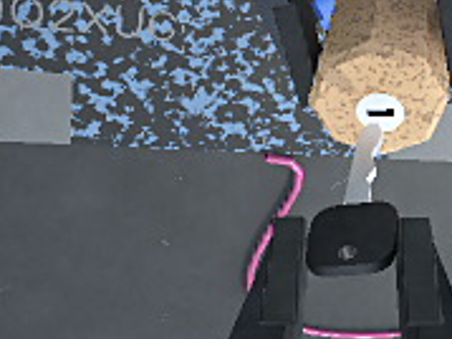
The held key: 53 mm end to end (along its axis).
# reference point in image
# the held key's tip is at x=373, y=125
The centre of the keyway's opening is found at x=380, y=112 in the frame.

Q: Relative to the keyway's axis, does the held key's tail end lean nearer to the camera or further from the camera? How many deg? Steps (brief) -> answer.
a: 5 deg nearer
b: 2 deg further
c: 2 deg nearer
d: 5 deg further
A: If it were straight, the held key would be seen about 40° from end-on
It's seen about 35° from end-on
Its tail end leans 40 - 35 = 5° nearer to the camera, so its tip points further from the camera
So: a
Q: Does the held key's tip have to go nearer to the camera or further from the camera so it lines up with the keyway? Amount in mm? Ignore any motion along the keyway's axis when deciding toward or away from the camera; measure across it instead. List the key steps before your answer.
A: Tip at x=373, y=125, keyway at x=380, y=112
Gap along the axis ≈ 5.3 mm
Pushed straight in, it lands at x=375, y=112
Its miss has a component of 0.6 px further from the camera
Scale that way ≈ 2.95 px/mm
Offset = 0.6 / 2.95 = 0.2 mm
So: 0.2 mm nearer
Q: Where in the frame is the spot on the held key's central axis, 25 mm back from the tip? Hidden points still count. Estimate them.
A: x=362, y=185
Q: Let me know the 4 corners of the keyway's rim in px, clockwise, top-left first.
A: x=366, y=109, x=393, y=109, x=394, y=116, x=367, y=116
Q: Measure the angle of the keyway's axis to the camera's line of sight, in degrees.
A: 39
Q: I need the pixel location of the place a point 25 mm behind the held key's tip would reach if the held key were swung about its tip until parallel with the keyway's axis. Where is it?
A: x=363, y=193
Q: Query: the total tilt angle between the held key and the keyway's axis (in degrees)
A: 5
